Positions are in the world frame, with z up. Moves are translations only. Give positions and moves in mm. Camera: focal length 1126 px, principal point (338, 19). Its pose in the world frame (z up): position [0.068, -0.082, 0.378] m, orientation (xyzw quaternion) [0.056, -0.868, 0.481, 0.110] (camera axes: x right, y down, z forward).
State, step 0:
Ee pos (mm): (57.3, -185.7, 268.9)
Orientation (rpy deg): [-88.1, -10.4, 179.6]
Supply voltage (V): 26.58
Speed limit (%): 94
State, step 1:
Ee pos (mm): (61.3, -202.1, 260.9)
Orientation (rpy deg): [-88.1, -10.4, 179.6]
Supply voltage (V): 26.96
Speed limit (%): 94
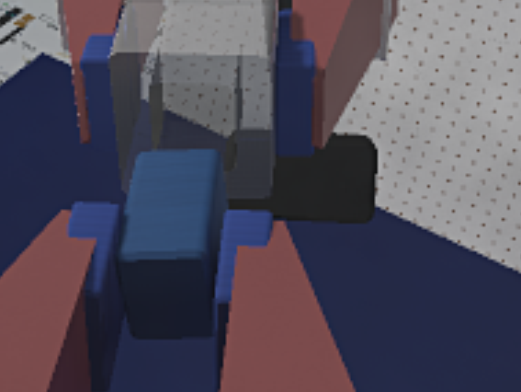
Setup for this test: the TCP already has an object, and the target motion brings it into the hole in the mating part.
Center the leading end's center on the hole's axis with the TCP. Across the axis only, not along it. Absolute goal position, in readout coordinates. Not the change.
(61.7, -202.0, 262.8)

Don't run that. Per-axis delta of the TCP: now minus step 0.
(4.0, -16.4, -8.0)

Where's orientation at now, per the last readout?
[-88.1, -10.4, 179.6]
